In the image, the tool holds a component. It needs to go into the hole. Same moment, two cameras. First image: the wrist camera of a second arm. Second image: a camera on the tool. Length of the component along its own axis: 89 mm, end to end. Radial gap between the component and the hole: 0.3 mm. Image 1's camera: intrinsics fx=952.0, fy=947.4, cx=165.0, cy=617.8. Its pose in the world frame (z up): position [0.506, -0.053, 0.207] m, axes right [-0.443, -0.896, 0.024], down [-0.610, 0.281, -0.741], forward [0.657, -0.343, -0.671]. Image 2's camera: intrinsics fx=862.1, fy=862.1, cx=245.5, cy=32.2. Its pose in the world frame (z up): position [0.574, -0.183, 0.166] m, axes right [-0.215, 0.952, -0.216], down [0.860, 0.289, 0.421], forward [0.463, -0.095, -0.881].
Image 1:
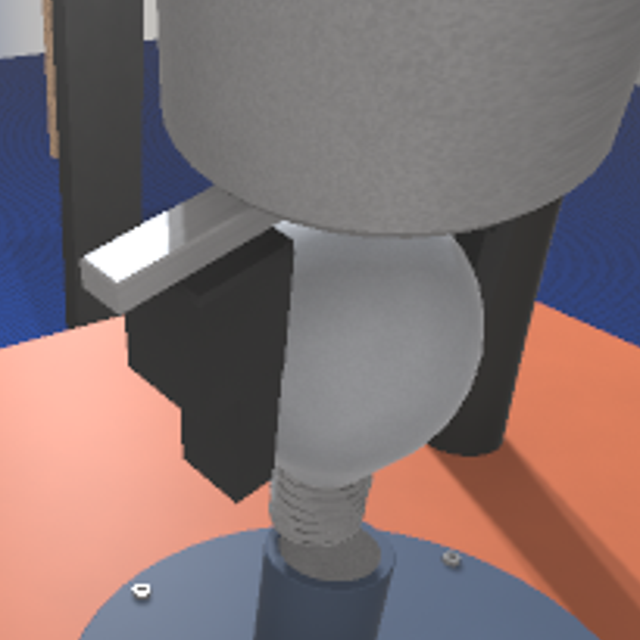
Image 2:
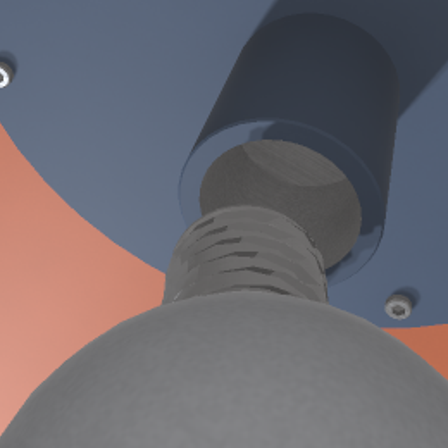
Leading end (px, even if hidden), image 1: (315, 513)
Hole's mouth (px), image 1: (329, 548)
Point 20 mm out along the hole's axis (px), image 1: (341, 485)
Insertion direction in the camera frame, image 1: [-0.02, 0.74, 0.67]
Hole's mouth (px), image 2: (278, 210)
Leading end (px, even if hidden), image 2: (245, 270)
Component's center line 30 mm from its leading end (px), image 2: (245, 394)
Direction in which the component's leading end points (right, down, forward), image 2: [0.00, -0.28, 0.96]
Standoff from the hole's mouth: 3.5 mm
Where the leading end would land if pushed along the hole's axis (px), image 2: (250, 256)
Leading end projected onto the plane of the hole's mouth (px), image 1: (313, 523)

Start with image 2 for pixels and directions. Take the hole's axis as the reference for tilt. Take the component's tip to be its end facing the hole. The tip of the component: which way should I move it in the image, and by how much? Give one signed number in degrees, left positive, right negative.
-10°

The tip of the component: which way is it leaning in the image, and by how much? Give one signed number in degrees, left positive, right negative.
10°

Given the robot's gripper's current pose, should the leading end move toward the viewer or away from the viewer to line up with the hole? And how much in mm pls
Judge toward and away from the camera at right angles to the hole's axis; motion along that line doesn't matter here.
Toward, 11.2 mm

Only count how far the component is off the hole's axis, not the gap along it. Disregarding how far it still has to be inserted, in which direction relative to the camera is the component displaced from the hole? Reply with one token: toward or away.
away

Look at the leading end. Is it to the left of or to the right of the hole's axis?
Left

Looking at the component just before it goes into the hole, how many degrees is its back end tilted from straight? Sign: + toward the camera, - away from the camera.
+12°

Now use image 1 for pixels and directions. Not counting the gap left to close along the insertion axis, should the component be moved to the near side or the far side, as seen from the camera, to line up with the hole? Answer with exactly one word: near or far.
near
